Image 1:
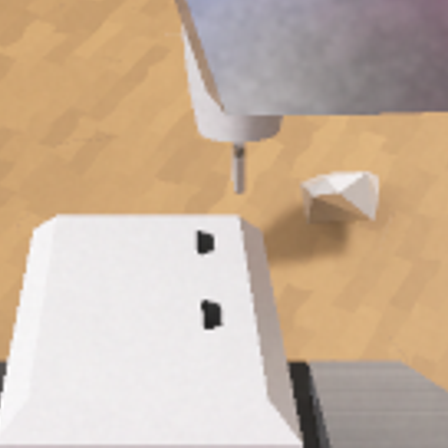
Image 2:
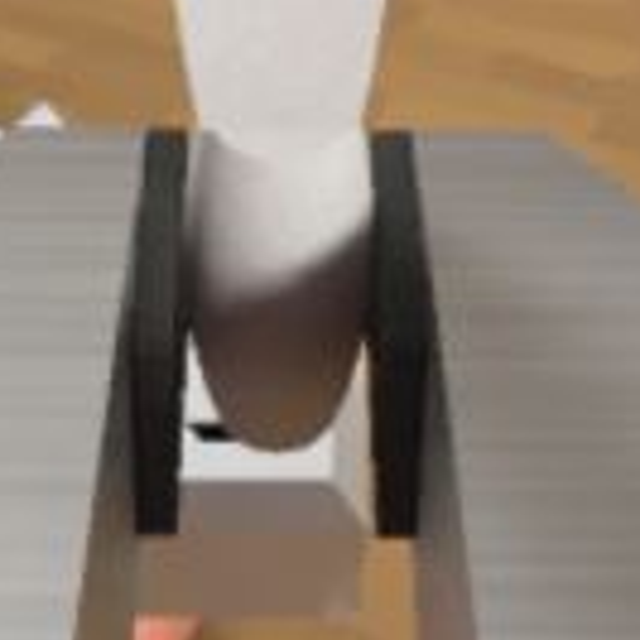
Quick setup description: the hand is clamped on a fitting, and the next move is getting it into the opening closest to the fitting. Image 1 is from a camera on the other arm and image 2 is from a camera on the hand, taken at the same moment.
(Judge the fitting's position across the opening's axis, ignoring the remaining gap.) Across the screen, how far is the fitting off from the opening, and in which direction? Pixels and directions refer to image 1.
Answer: 2.8 mm to the right
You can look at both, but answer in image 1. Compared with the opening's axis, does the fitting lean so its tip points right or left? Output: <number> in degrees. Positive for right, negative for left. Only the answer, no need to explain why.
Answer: 1
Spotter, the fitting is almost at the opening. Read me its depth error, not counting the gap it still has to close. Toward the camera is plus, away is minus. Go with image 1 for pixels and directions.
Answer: -3.0 mm
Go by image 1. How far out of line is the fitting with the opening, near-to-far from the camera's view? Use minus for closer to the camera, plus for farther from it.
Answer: +3.0 mm
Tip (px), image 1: [239, 185]
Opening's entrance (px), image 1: [205, 242]
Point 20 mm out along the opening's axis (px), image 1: [209, 9]
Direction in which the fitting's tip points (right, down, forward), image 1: [0.02, 0.91, 0.41]
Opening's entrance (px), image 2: [231, 431]
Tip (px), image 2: [277, 443]
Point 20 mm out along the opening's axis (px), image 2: [228, 260]
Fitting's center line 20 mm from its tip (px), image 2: [278, 258]
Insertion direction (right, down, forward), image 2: [0.00, 0.61, 0.79]
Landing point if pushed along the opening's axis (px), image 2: [276, 475]
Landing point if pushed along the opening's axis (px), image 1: [237, 230]
